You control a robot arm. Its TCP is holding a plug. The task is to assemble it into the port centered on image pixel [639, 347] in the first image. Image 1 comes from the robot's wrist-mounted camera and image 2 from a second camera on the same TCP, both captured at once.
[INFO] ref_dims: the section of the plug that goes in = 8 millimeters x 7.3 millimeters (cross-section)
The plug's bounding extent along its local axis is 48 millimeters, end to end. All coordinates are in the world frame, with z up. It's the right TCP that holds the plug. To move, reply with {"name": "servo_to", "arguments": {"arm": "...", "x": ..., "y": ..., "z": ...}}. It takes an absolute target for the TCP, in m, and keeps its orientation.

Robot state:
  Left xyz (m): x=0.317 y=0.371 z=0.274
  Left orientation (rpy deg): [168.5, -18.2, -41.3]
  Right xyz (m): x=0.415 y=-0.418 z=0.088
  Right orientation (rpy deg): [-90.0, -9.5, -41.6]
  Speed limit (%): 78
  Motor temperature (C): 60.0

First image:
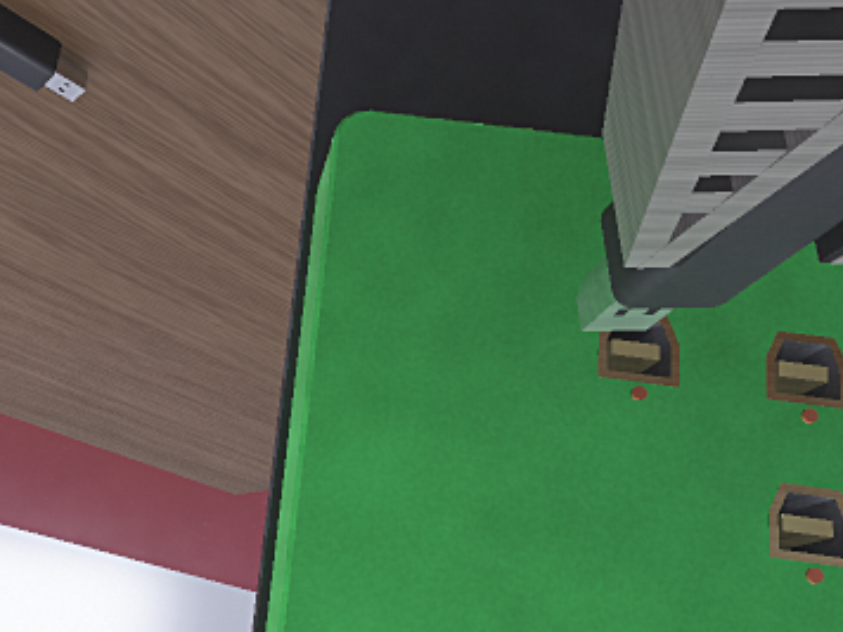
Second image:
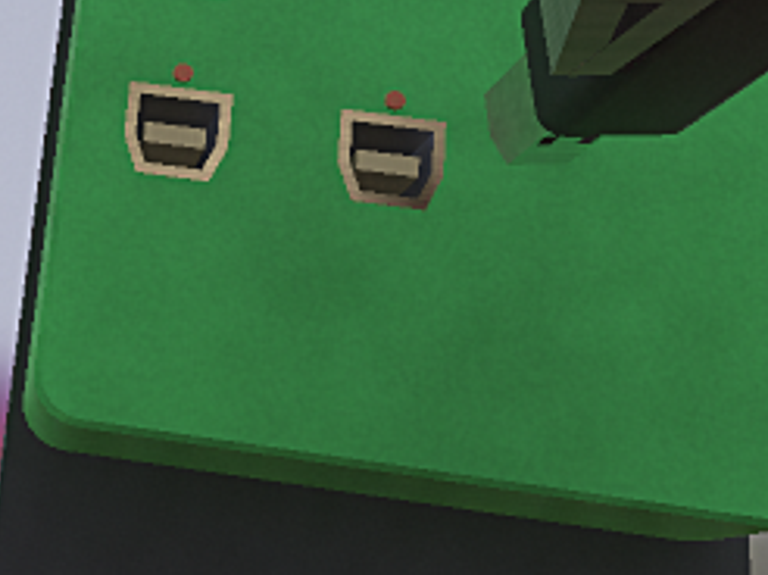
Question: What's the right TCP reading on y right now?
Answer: -0.418 m
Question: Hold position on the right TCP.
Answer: {"name": "servo_to", "arguments": {"arm": "right", "x": 0.415, "y": -0.418, "z": 0.088}}
